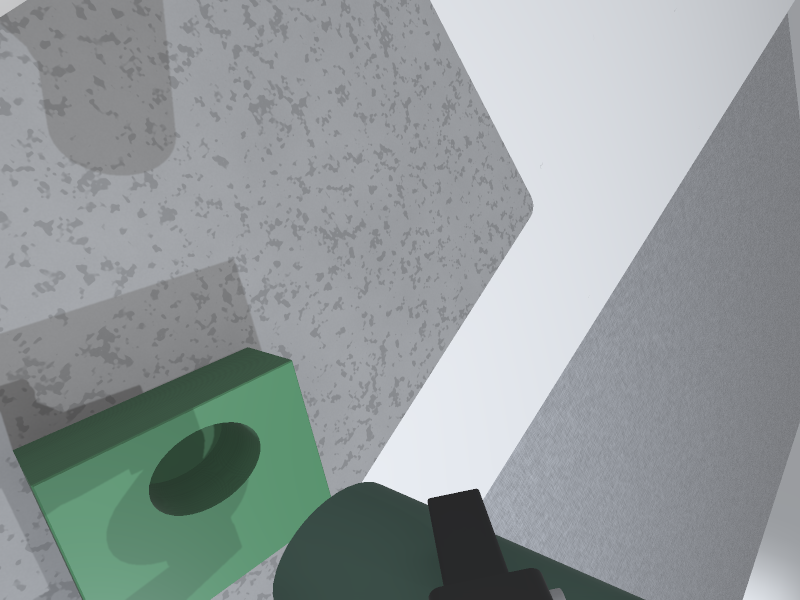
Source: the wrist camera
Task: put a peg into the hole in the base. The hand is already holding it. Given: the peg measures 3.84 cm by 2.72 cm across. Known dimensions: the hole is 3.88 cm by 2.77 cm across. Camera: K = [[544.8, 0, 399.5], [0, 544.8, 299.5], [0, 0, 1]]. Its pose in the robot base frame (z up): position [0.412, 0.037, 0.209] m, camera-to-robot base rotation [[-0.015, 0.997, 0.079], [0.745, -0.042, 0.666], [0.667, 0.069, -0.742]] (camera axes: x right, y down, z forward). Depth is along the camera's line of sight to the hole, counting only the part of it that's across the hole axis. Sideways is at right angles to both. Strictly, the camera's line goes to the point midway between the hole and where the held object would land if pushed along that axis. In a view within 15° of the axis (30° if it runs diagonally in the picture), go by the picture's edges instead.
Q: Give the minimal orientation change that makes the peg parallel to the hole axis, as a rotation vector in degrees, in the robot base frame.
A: [5, -1, 0]
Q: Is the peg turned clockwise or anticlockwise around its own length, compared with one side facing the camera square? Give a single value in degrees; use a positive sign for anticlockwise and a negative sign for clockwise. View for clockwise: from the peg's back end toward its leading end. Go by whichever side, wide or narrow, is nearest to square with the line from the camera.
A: -32
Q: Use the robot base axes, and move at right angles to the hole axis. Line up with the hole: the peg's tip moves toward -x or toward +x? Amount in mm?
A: +x, 0.8 mm
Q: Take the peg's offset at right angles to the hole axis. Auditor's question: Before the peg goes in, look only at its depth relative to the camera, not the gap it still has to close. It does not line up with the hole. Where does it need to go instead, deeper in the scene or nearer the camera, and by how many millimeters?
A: Nearer the camera, 1.9 mm
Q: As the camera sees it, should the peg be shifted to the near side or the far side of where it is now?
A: the near side
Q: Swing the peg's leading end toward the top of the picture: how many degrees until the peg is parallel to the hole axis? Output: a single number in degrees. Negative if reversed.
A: 3
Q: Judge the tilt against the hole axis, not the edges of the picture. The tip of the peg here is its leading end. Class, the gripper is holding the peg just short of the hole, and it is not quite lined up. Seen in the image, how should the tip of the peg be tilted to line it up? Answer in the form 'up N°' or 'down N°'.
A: up 3°
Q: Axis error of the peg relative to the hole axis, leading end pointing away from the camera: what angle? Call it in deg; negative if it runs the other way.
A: -4
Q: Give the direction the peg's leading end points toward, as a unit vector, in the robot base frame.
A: [-0.01, -0.09, -1.00]
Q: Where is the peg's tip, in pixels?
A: (338, 546)
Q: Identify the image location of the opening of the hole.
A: (208, 467)
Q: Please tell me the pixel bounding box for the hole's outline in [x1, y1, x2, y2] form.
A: [148, 422, 260, 515]
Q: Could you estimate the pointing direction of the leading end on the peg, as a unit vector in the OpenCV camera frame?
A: [-0.73, -0.08, 0.68]
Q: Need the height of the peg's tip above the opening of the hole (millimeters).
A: 69.5 mm
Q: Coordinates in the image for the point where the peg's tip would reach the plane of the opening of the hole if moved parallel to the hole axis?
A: (218, 463)
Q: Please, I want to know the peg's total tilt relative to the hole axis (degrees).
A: 5°
